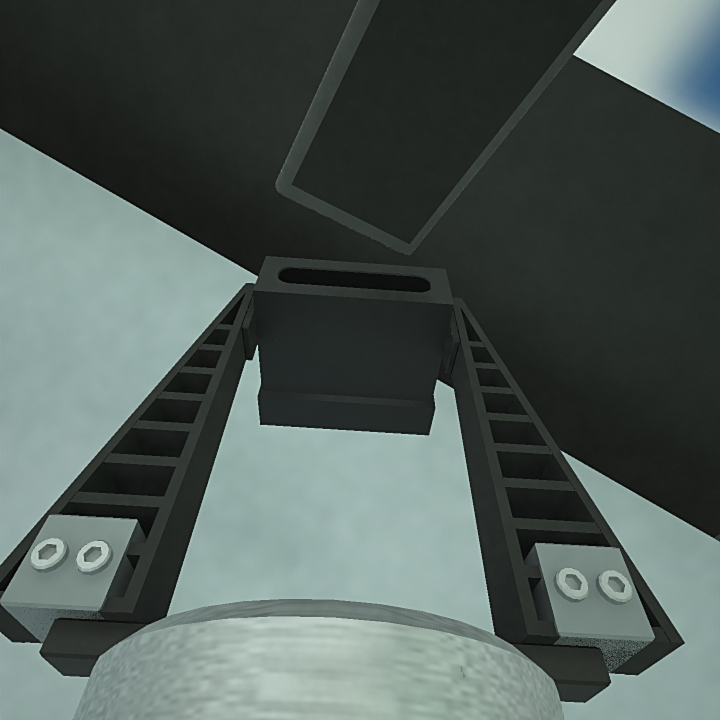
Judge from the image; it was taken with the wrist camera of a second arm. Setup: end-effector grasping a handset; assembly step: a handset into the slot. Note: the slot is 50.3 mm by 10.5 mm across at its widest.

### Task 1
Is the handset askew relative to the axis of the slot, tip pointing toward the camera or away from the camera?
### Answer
away
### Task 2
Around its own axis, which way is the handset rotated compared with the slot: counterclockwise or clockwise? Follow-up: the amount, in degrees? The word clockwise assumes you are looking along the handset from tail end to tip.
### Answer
counterclockwise, 3°
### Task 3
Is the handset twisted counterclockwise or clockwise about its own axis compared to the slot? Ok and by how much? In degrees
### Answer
counterclockwise, 3°
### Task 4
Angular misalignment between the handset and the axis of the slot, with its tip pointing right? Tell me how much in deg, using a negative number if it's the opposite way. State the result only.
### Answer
-26
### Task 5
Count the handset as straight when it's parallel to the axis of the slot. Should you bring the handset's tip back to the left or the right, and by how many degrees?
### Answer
The right, 26°
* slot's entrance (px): (355, 278)
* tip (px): (346, 221)
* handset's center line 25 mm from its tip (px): (389, 152)
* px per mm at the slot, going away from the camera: 1.5
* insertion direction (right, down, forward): [-0.07, 0.77, 0.63]
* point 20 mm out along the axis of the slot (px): (359, 221)
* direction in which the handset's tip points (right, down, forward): [-0.49, 0.54, 0.69]
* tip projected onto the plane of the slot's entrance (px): (343, 275)
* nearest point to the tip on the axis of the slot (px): (358, 224)
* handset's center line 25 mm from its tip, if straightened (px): (350, 133)
